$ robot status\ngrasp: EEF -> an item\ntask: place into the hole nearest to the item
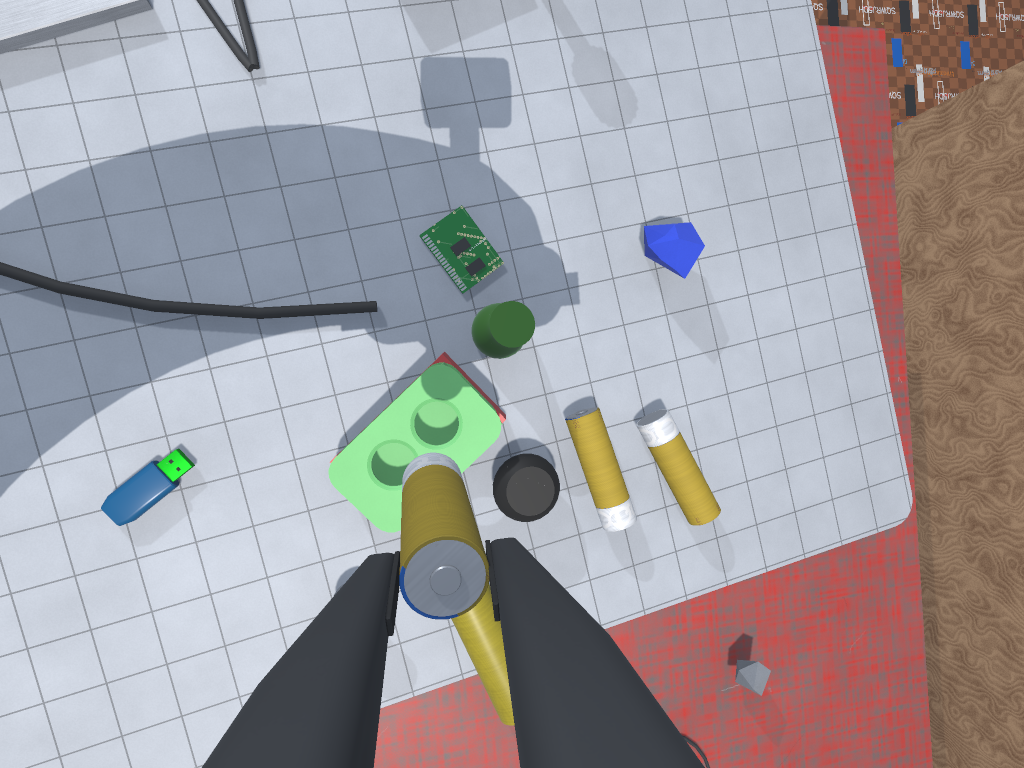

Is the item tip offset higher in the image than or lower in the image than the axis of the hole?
lower

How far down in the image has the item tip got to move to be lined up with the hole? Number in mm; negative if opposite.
-5.3

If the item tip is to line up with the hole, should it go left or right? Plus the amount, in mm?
left, 1.4 mm

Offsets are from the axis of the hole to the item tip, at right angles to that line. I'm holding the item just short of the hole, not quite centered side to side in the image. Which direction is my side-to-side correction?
Leftward.

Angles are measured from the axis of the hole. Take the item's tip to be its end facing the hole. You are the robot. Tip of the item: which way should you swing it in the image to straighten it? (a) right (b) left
a

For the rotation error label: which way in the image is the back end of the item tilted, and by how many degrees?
Right, 5°

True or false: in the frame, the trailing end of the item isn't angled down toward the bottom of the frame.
False

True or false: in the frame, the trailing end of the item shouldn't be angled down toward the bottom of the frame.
True
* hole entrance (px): [436, 424]
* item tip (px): [432, 480]
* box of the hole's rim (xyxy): [414, 402, 458, 445]
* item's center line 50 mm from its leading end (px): [440, 541]
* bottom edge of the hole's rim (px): [436, 445]
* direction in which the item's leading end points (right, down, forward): [-0.18, -0.15, 0.97]
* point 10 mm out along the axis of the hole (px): [435, 427]

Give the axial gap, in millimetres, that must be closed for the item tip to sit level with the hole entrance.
Hard to tell when looking along the axis: about 82 to 111 mm. A look from the side would settle it.
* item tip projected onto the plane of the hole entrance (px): [439, 434]
